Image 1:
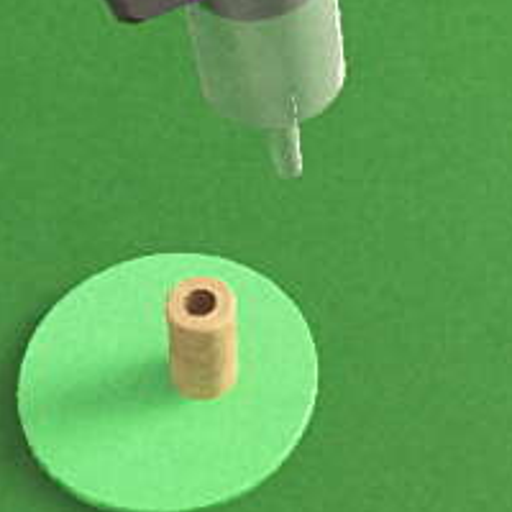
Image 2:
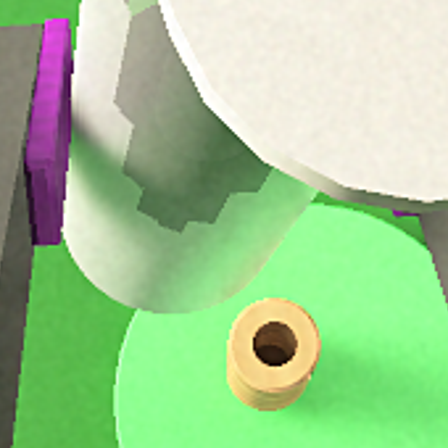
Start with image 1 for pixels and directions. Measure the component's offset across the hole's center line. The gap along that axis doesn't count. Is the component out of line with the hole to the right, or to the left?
right
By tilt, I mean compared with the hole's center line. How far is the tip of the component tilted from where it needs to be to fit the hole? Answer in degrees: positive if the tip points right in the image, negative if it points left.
+6°
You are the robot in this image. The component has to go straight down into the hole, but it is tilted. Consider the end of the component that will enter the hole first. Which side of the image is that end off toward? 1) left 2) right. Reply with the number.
2
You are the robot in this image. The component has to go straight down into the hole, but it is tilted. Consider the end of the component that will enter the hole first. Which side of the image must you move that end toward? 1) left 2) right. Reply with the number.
1
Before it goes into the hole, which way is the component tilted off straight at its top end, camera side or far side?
Camera side
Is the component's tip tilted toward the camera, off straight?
No.
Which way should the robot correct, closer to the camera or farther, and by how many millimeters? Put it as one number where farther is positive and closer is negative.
-1.5 mm
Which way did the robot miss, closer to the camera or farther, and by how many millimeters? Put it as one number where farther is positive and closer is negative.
+1.5 mm
